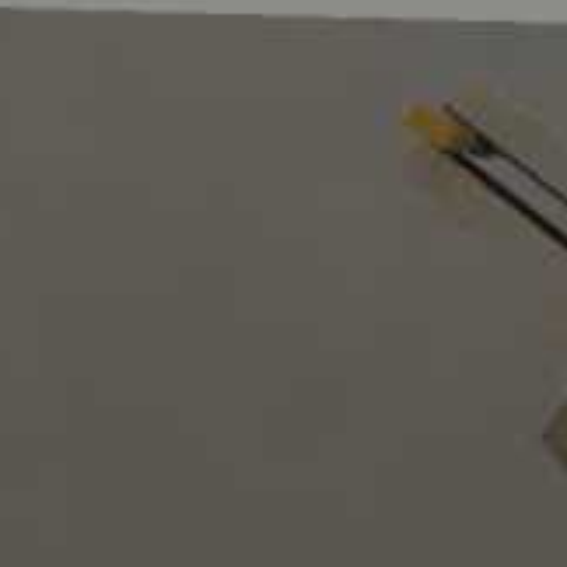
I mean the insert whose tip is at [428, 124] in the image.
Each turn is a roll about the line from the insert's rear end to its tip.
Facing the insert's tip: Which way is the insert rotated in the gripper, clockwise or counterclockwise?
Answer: Counterclockwise
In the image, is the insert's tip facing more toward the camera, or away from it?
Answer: Toward
